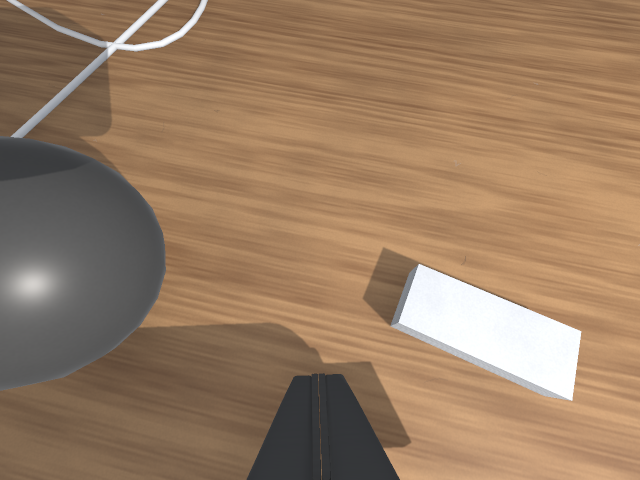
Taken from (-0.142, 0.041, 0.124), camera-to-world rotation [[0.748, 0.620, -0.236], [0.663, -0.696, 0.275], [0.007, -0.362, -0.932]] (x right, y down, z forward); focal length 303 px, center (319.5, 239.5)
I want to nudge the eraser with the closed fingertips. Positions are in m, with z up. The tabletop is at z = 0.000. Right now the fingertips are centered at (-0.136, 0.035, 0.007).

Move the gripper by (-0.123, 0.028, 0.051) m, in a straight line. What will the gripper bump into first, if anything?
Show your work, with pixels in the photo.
Path of the gripper's tip: (318, 383) to (84, 34)
Height above the table: 0.007 m to 0.058 m
After 0.070 m, a finger hits the ball at (113, 267).
Answer: The ball

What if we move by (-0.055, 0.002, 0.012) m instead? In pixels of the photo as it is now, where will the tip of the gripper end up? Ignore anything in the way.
(207, 269)

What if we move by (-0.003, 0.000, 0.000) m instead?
(313, 378)

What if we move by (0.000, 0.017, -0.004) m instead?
(348, 345)
